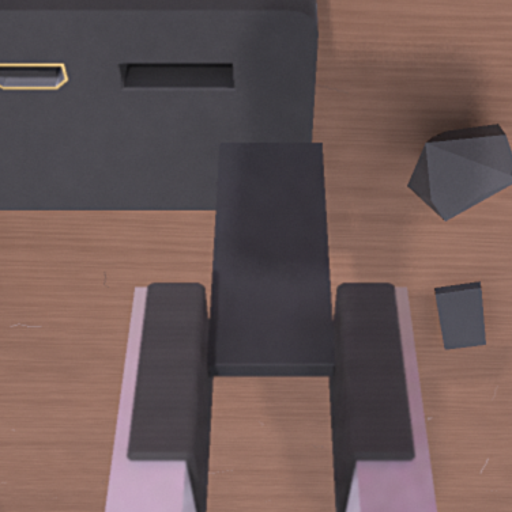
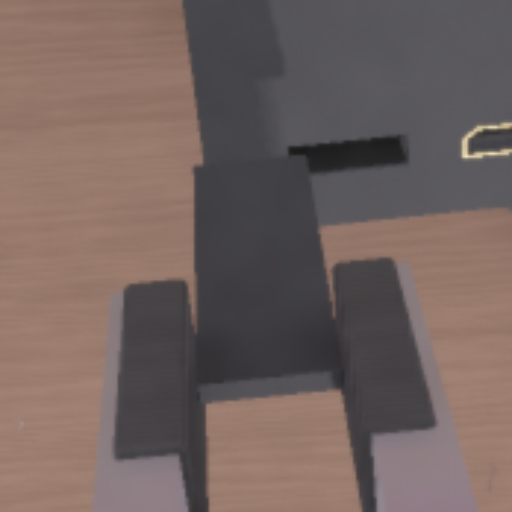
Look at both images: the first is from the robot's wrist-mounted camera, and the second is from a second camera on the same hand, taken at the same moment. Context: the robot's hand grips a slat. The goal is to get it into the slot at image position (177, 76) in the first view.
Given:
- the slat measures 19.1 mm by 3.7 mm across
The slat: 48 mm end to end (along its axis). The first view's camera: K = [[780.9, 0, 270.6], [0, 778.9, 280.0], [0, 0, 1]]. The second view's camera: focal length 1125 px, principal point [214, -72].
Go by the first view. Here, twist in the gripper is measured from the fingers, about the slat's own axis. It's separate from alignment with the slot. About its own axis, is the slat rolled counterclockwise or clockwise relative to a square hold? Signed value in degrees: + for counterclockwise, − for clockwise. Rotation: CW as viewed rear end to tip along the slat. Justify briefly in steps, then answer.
Across its tip, its midline runs from [220, 149] to [321, 149]
Square in the fingers, that would run from [220, 149] to [321, 149]
So it's rolled about 0°
Final answer: 0

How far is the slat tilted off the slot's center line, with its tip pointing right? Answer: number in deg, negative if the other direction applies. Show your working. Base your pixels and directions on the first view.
Tip at [271, 149]
30 mm back along its center line: [271, 274]
If it were straight, that would be at [270, 279]
The difference has a component of 0.2 px left
At about 6.04 px/mm, that's 0.2 / 6.04 = 0.0 mm
Its rear end leans asin(0.0 / 30) = 0° that way
Final answer: 0

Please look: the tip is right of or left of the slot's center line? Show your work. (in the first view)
Tip at [271, 149], slot at [177, 76]
Gap along the axis ≈ 12.0 mm
Pushed straight in, it lands at [271, 105]
Its miss has a component of 95.4 px right
Scale that way ≈ 5.2 px/mm
Offset = 95.4 / 5.2 = 18.3 mm
Final answer: right

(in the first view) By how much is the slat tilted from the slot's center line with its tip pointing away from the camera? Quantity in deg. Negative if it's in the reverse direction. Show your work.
Tip at [271, 149]
30 mm back along its center line: [271, 274]
If it were straight, that would be at [270, 279]
The difference has a component of 4.6 px towards the camera
At about 3.52 px/mm, that's 4.6 / 3.52 = 1.3 mm
Its rear end leans asin(1.3 / 30) = 2° that way, so its tip points away from the camera
Final answer: 2

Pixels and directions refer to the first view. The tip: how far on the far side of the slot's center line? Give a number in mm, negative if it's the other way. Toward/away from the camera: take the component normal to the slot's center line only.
5.6

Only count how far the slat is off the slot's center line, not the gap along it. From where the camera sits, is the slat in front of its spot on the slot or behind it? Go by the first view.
behind
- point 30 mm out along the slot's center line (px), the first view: [164, 196]
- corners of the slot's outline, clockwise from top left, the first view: [118, 64], [232, 64], [234, 89], [123, 88]
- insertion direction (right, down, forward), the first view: [0.00, -0.82, 0.58]
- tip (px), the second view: [250, 168]
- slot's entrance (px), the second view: [348, 155]
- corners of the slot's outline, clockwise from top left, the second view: [288, 147], [406, 135], [407, 163], [291, 175]
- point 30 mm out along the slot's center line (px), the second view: [374, 259]
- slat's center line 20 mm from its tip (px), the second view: [257, 245]
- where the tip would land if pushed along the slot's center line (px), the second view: [247, 131]
